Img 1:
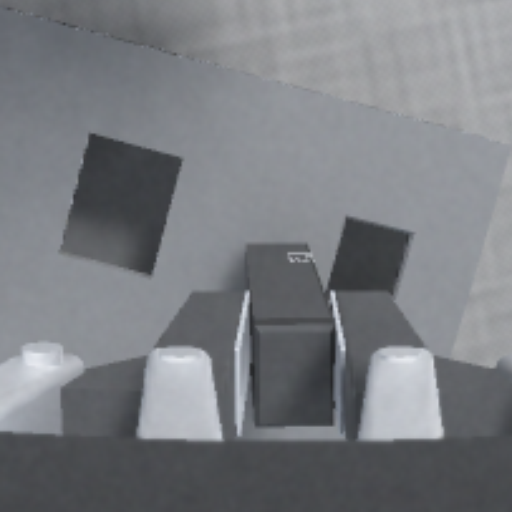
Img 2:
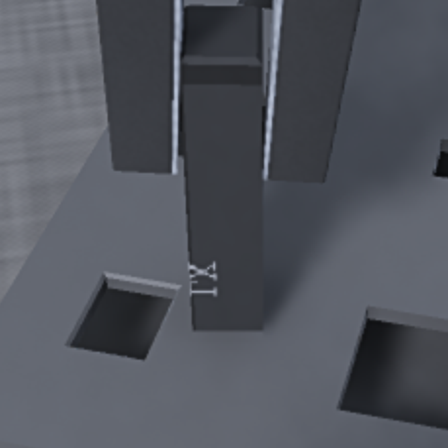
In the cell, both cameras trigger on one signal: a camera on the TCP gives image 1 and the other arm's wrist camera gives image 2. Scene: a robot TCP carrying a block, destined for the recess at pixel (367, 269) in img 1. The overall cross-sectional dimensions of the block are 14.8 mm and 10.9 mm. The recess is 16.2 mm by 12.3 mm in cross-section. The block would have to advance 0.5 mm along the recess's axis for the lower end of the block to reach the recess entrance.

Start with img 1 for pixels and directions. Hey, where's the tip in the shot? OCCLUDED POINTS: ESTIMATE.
[276, 282]

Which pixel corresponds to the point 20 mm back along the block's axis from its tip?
[282, 315]

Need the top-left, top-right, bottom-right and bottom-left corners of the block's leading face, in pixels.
[249, 246], [302, 246], [302, 317], [250, 318]

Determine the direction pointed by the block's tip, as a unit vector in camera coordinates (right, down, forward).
[-0.06, -0.06, 1.00]

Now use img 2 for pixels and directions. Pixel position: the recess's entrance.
[124, 314]

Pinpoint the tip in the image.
[228, 302]

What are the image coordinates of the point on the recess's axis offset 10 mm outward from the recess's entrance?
[117, 268]

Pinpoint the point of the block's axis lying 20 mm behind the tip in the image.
[226, 203]

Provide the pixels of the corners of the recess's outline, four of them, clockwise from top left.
[105, 274], [177, 287], [144, 357], [69, 344]

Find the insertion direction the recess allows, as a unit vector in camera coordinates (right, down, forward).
[-0.03, 0.71, 0.70]

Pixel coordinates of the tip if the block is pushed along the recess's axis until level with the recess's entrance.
[229, 304]

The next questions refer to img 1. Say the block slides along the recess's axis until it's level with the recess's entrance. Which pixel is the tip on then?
[276, 281]

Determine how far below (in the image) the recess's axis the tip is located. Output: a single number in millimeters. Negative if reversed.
1.9

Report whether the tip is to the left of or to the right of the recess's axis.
Left

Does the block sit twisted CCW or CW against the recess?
It sits twisted 15° CCW.

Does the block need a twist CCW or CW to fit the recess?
It needs a 15° twist CW.

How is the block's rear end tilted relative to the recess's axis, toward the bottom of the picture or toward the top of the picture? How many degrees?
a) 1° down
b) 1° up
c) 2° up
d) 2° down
d

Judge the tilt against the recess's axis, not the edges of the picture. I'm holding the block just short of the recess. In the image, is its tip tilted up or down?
Up
